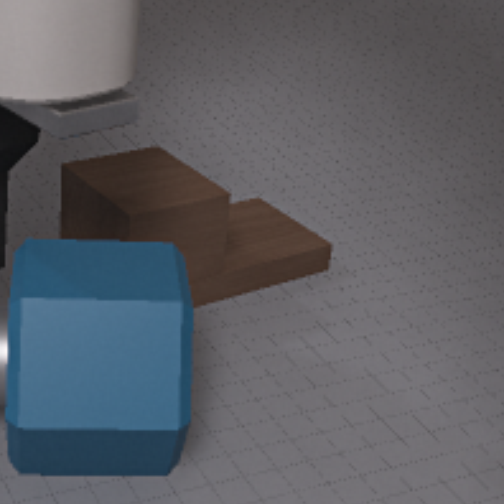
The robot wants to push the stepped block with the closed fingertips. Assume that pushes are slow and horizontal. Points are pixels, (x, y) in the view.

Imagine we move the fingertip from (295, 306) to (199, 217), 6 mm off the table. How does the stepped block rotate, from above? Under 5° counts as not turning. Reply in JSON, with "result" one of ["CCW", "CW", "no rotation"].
{"result": "CCW"}
